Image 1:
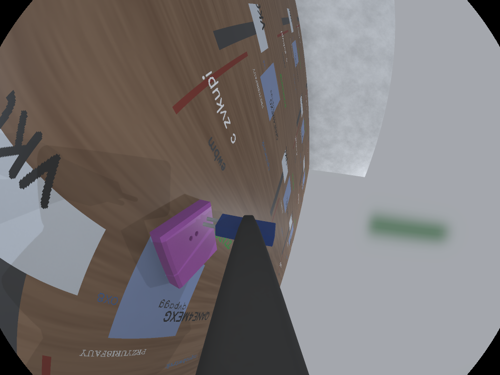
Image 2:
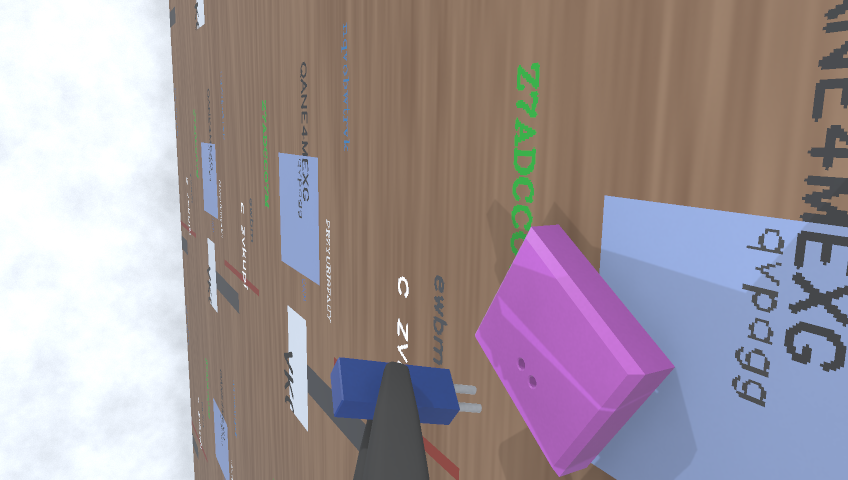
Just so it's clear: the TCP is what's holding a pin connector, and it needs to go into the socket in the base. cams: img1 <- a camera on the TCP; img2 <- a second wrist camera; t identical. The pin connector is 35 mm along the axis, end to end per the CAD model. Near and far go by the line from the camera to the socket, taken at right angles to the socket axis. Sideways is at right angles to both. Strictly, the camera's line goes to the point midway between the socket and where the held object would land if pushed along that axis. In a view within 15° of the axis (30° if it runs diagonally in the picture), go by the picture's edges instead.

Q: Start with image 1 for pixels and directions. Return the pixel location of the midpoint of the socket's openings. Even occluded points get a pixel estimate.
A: (193, 236)
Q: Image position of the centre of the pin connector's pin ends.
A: (205, 221)
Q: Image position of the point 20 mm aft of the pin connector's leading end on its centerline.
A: (243, 229)
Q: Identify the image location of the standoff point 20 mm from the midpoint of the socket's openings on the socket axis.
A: (224, 246)
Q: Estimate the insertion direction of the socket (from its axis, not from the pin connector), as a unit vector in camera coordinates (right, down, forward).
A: [-0.92, -0.14, 0.38]
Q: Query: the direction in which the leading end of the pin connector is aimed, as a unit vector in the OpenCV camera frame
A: [-0.98, -0.16, 0.11]
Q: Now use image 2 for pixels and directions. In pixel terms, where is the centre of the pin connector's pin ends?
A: (476, 399)
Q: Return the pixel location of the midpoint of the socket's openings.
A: (526, 373)
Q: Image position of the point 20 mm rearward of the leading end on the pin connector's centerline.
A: (399, 392)
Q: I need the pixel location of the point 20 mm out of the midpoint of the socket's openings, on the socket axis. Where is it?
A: (452, 389)
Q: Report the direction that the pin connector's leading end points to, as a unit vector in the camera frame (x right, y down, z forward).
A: [0.90, 0.18, 0.39]
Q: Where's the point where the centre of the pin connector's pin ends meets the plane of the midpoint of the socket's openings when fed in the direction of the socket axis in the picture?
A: (504, 392)
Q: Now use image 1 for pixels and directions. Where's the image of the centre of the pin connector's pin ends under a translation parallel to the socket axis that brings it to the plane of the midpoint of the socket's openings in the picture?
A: (193, 217)
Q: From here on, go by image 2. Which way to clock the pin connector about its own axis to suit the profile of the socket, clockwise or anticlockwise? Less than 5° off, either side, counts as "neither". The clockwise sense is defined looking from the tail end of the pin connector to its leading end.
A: neither
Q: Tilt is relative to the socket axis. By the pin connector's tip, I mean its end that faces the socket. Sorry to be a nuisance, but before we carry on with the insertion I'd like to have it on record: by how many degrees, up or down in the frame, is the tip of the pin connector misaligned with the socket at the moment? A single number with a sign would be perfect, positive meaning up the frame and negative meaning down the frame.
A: -16°
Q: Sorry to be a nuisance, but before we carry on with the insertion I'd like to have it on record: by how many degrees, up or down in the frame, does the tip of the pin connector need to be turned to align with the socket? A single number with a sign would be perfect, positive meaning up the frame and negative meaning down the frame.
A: +16°
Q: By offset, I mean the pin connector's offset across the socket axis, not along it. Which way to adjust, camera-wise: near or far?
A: Near.
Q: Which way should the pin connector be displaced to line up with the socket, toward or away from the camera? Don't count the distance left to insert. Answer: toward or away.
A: toward
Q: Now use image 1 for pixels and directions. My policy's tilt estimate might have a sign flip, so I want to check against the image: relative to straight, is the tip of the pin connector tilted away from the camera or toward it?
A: The tip is tilted toward the camera.
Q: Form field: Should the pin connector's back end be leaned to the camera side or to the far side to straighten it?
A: The back end should be leaned 15° to the camera side.
